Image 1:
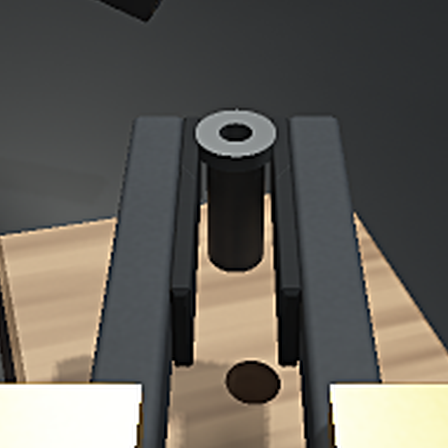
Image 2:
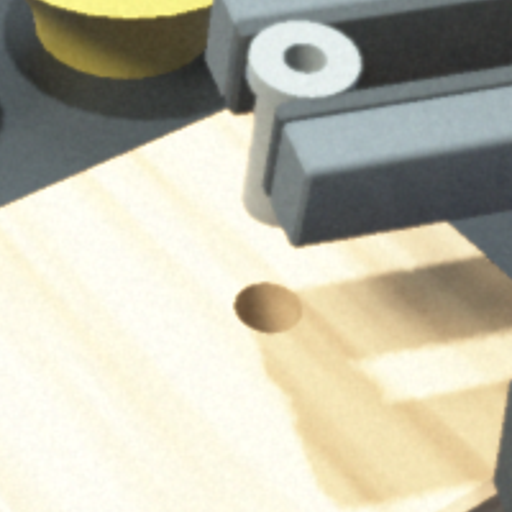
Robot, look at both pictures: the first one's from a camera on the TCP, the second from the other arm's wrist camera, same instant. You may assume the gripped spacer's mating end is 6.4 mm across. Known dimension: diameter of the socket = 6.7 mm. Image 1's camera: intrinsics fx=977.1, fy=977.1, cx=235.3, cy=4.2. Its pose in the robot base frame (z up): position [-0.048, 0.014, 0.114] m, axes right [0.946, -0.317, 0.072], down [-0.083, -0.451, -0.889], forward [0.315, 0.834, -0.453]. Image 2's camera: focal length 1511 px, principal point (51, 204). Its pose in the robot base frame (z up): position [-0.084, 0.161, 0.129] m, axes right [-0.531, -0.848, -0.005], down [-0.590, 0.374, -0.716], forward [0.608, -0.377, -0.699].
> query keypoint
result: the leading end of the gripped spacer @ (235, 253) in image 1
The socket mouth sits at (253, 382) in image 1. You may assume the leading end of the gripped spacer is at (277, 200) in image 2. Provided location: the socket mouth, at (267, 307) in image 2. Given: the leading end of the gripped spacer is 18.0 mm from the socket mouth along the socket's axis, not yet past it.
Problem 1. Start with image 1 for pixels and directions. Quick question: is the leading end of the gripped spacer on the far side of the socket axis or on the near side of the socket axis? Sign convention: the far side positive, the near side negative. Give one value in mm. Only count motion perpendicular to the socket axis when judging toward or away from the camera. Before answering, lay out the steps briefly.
Image 1: leading end at (235, 253), socket at (253, 382)
Image 2: leading end at (277, 200), socket at (267, 307)
Let g be the gap along the axis, d the offset away from image 1's camera, and s the offset to the right in image 1
s ≈ -3.6 mm
In image 1 it looks 13.4 mm out along the axis: 0.67 g + 0.74 d + 0.02 s = 13.4
In image 2 it looks 9.2 mm out along the axis: 0.67 g - 0.26 d + 0.69 s = 9.2
Solving: g = 18.1 mm, d = 1.8 mm
=> +1.8
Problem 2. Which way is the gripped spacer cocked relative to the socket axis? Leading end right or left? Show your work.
Leading end at (235, 253)
10 mm back along its center line: (235, 182)
If it were straight, that would be at (242, 183)
The difference has a component of 6.5 px left
At about 9.1 px/mm, that's 6.5 / 9.1 = 0.7 mm
Its rear end leans asin(0.7 / 10) = 4° that way, so its leading end points right
=> right
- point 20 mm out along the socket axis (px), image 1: (267, 254)
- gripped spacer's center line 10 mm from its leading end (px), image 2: (293, 118)
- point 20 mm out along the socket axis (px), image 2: (289, 154)
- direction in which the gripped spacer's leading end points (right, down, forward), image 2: [-0.02, 0.67, 0.75]
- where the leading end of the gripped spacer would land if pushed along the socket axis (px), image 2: (258, 337)
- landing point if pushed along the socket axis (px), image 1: (225, 366)
